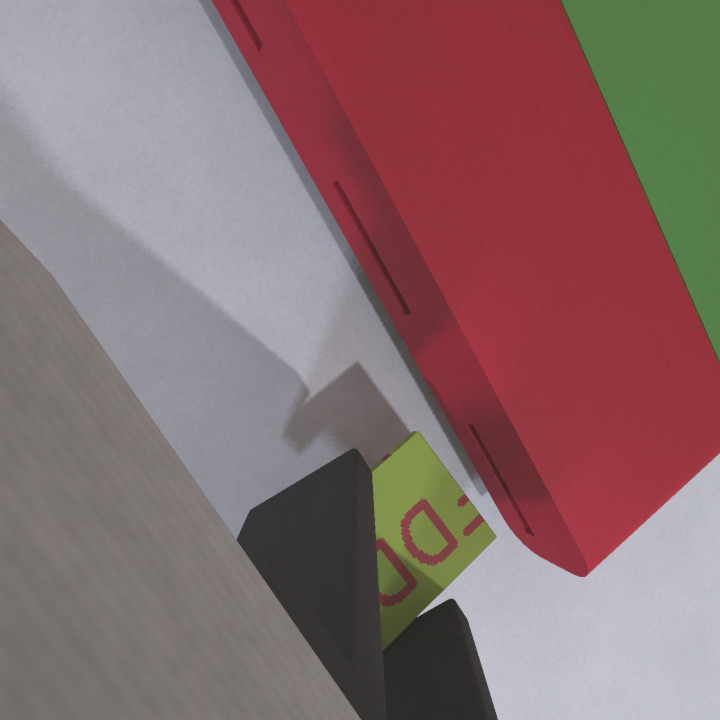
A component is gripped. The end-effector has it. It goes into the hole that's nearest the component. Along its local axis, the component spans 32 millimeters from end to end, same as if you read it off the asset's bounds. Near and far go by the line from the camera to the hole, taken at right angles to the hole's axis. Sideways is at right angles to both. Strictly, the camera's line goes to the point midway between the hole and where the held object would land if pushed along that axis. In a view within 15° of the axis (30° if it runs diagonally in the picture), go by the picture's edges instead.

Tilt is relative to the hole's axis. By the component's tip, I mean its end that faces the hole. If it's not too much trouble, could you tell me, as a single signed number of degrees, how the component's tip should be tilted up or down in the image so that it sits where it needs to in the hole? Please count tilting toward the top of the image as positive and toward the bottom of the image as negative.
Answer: -4.5°
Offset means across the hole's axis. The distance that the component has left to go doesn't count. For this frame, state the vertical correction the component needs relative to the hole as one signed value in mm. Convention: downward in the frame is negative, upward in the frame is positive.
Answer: -4 mm
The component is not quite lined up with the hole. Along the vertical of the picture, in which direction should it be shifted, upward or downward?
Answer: Downward
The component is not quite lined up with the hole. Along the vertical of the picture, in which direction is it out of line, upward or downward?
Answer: Upward
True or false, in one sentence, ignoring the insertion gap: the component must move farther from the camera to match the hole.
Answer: True, it must move farther from the camera.
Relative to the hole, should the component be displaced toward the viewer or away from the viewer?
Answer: Away from the viewer
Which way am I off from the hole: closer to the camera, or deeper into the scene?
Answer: Closer to the camera.
